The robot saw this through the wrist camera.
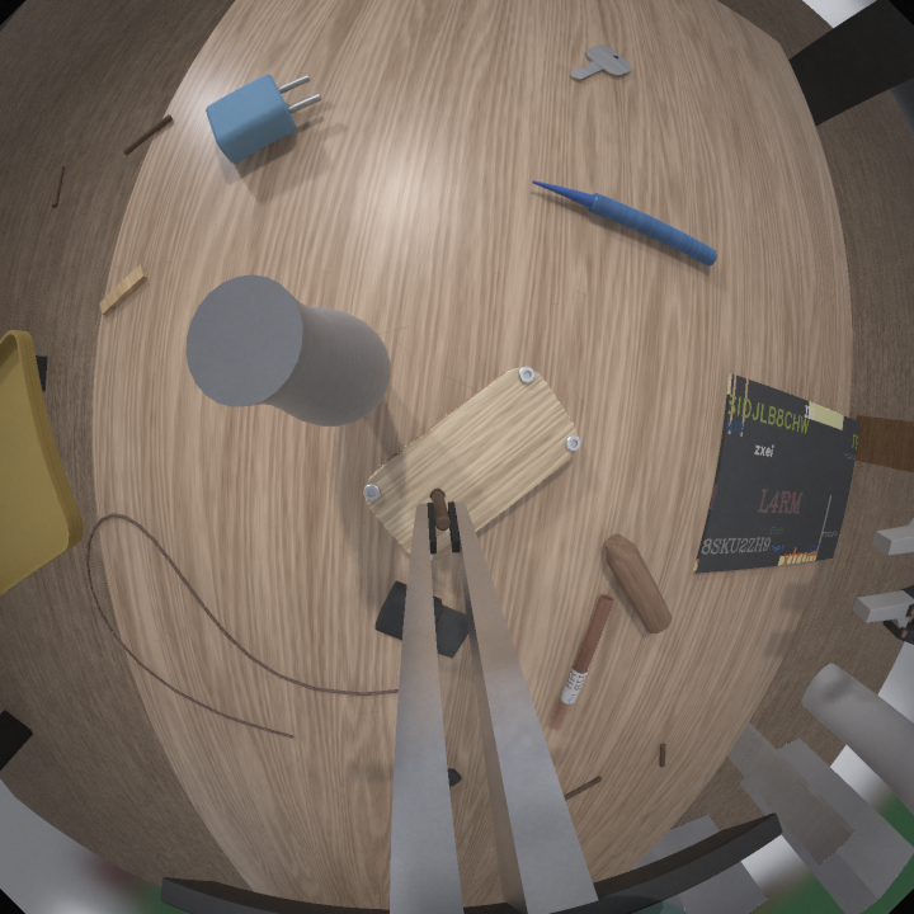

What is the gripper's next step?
It's lined up and straight, so slide it straight in.
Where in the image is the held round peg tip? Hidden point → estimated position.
(437, 497)
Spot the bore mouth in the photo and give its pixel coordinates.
(437, 496)
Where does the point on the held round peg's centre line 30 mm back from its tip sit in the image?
(442, 519)
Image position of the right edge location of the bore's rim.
(444, 496)
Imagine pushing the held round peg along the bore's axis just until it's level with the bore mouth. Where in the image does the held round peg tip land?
(437, 496)
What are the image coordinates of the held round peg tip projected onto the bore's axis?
(437, 497)
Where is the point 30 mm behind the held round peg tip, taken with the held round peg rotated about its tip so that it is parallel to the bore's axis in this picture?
(442, 519)
